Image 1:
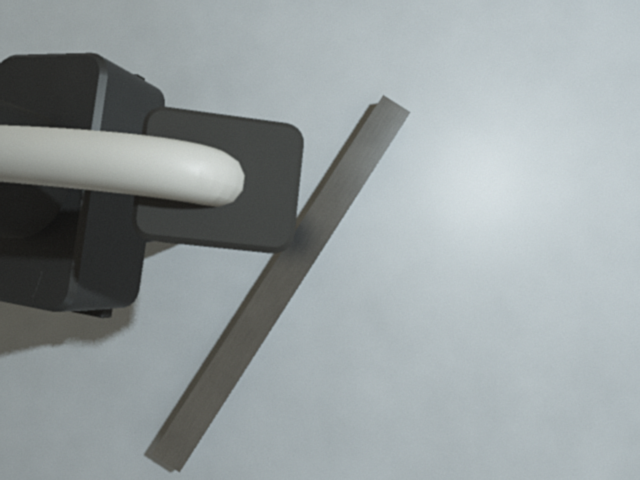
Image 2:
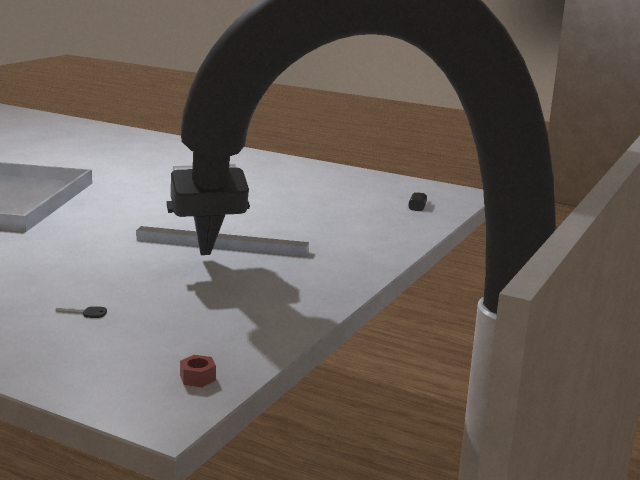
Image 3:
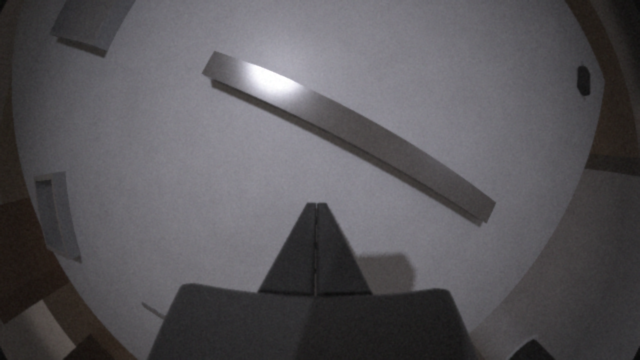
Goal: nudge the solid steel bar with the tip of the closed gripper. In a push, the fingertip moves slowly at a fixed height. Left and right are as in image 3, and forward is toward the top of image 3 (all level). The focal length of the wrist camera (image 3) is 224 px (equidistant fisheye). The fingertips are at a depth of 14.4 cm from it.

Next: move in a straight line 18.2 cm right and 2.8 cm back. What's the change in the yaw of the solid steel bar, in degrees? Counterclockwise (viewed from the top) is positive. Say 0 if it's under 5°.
0

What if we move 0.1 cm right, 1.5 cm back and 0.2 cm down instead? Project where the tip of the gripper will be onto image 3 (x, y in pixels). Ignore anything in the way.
(317, 228)
